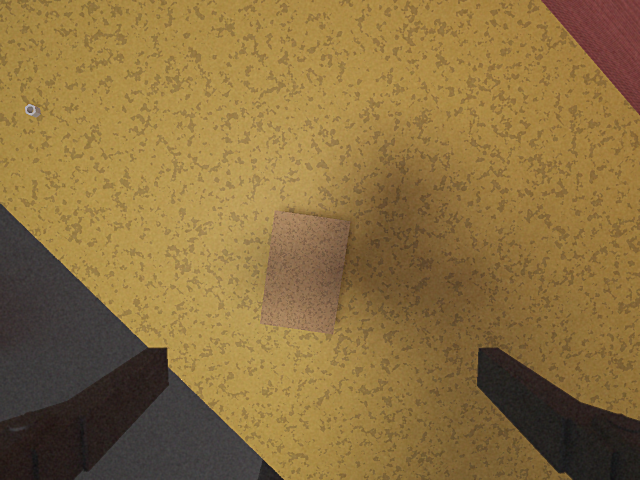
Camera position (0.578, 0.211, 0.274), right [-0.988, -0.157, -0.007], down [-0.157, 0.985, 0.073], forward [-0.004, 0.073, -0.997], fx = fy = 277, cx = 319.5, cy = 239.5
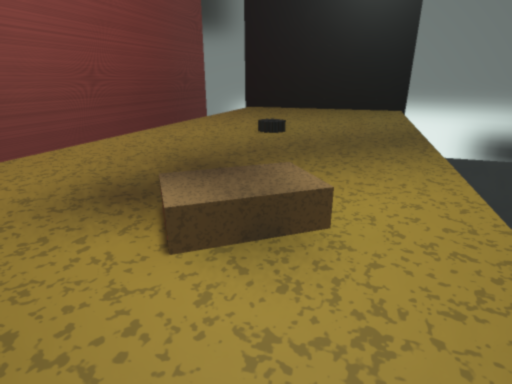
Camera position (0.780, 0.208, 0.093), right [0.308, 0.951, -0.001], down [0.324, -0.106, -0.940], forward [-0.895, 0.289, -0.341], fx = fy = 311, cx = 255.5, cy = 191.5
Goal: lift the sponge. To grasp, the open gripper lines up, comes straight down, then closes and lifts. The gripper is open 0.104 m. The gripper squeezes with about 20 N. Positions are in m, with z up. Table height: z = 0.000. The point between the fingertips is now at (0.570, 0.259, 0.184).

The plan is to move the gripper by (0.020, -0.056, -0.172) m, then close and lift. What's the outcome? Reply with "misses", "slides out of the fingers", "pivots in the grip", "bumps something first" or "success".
slides out of the fingers

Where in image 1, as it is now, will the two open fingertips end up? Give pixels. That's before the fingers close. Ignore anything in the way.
(254, 209) and (365, 209)

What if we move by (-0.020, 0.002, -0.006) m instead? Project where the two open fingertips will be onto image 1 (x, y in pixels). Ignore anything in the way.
(230, 370) and (521, 371)

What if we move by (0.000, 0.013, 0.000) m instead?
(164, 401) and (469, 402)
